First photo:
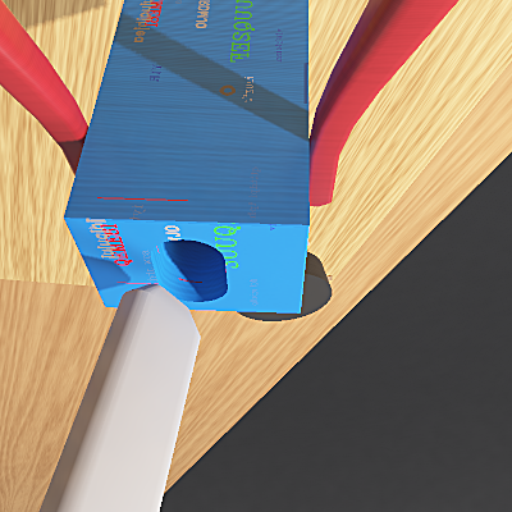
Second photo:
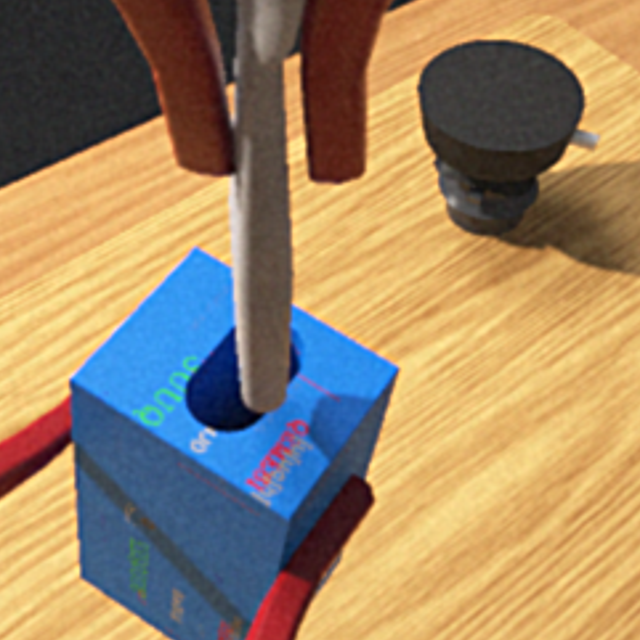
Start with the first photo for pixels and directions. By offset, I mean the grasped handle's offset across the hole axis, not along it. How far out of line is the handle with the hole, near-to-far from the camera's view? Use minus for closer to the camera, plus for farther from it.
-1.0 mm
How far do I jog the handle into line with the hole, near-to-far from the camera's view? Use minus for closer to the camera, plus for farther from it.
+1.0 mm
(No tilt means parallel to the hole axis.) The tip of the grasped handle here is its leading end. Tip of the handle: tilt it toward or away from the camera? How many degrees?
Toward, 13.7°
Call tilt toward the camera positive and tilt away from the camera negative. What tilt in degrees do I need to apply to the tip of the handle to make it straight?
+13.7°
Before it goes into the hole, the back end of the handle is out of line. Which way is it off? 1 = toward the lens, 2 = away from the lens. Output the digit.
1
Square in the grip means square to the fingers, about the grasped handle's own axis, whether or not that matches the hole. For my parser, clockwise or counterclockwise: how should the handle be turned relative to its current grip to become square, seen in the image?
clockwise
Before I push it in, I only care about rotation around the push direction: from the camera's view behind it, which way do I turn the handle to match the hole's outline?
Clockwise
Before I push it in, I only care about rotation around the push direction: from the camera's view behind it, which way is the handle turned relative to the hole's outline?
Counterclockwise
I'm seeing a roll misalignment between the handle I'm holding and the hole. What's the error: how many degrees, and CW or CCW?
40.8° CCW
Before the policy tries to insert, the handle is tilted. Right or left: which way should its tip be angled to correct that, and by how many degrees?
Left, 6.6 degrees
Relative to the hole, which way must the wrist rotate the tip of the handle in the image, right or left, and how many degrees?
Left, 6.6 degrees
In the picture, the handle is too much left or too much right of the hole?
Too much left
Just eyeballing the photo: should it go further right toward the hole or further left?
It should go further right.
